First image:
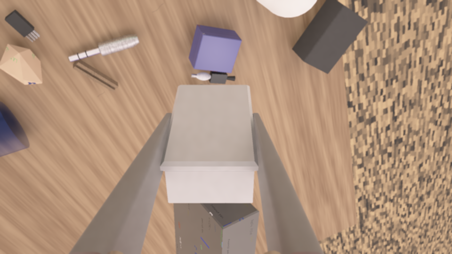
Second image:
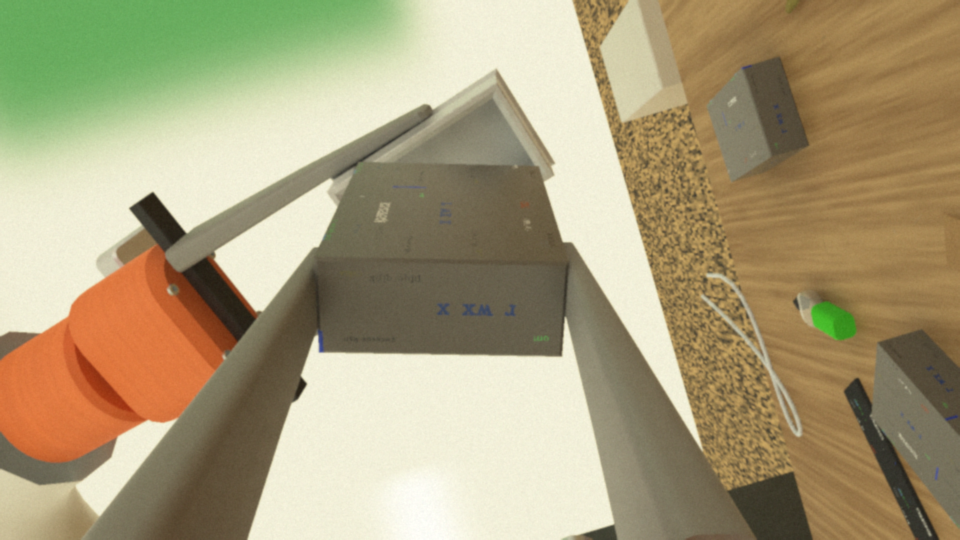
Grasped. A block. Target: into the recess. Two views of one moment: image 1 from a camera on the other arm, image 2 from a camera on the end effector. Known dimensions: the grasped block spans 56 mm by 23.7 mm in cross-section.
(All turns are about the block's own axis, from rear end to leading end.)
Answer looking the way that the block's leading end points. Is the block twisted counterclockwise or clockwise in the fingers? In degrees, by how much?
Clockwise, 2°
